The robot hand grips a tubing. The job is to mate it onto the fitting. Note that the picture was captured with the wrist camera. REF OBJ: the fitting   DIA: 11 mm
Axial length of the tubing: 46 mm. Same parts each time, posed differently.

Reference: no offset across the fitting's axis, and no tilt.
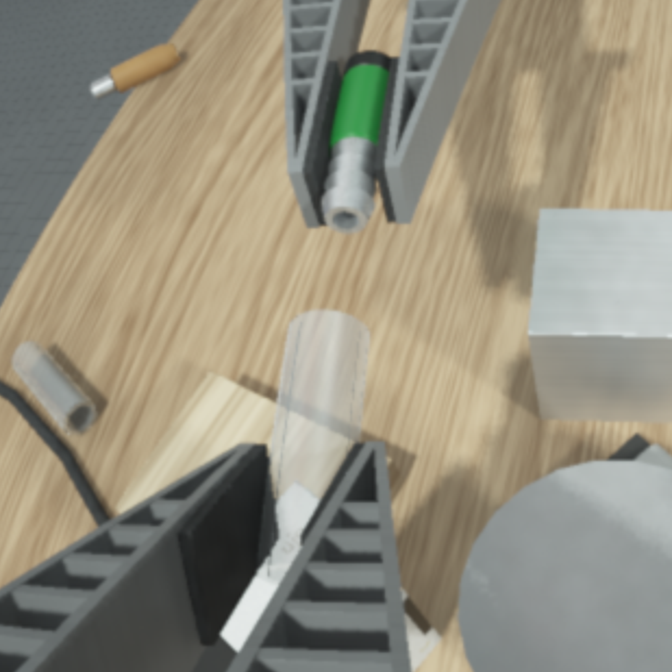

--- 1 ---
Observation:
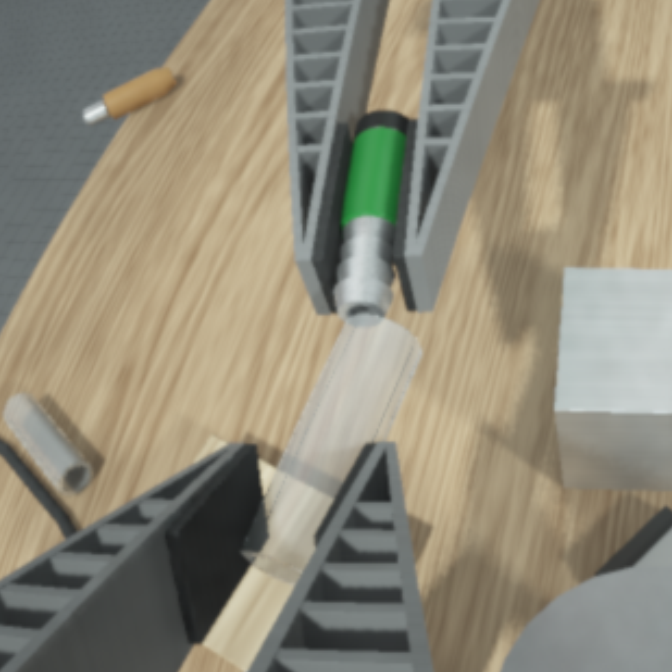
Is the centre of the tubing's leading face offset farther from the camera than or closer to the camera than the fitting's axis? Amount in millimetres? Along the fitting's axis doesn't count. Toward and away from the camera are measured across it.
farther, 4 mm

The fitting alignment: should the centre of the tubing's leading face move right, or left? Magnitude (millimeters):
left, 4 mm

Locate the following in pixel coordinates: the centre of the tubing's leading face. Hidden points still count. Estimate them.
[383, 338]

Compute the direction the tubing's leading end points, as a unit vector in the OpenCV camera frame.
[0.27, -0.83, 0.49]

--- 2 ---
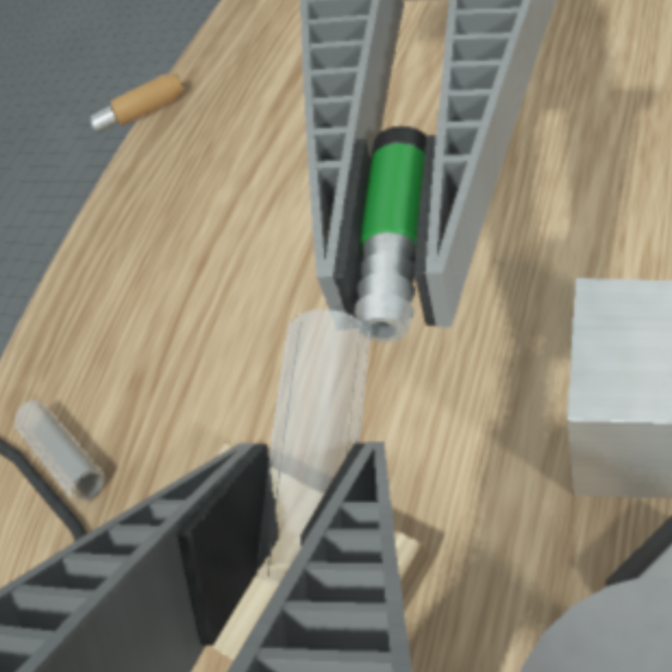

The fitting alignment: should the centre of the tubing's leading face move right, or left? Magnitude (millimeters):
right, 10 mm

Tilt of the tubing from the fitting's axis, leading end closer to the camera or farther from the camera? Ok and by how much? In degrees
0°

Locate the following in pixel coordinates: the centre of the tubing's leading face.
[329, 331]

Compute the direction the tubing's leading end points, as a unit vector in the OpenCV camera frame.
[-0.02, -0.88, 0.48]

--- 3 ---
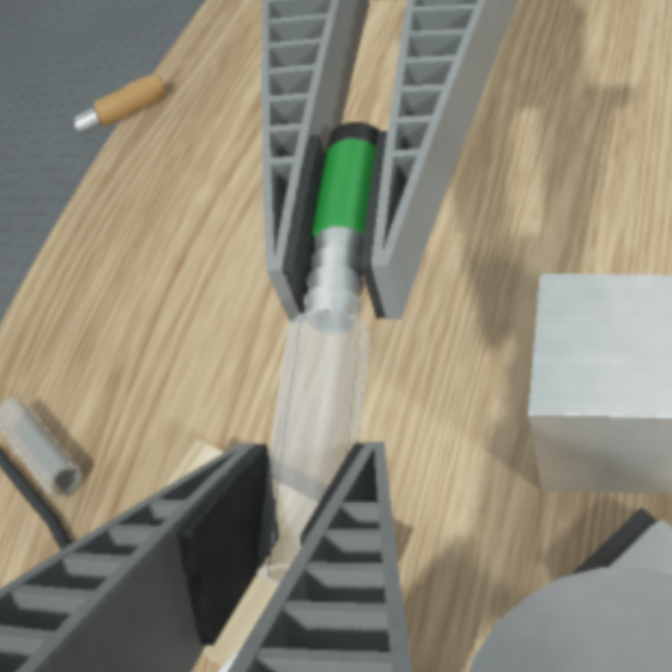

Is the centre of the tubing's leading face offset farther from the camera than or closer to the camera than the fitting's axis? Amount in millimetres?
0 mm

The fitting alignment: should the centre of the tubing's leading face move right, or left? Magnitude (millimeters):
0 mm

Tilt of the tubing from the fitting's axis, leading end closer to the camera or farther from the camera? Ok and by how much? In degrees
0°

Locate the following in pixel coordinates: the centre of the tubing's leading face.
[329, 331]

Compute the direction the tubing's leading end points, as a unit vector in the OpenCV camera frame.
[-0.02, -0.88, 0.48]

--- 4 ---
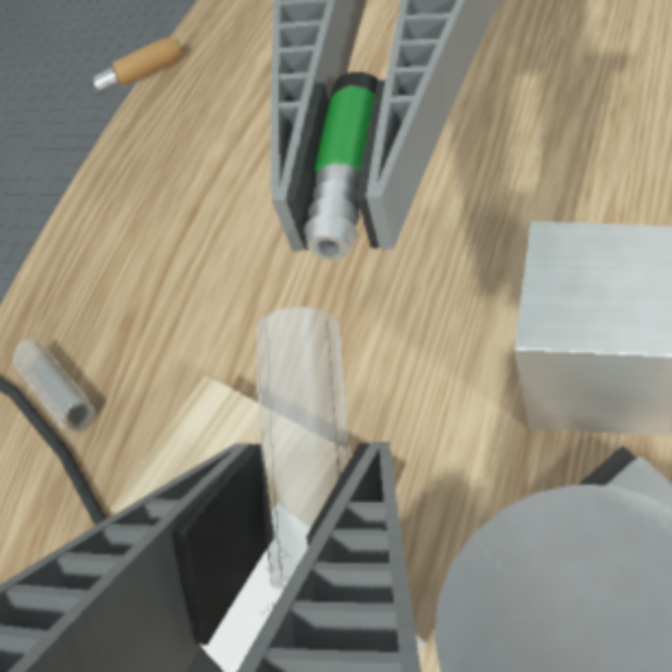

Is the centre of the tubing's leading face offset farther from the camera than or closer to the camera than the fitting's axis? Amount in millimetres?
closer, 8 mm

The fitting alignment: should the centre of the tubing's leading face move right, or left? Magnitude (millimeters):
right, 3 mm

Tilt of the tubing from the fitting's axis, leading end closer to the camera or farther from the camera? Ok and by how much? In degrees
closer, 1°

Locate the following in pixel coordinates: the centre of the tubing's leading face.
[297, 327]

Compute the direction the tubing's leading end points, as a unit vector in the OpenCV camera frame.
[-0.17, -0.91, 0.37]
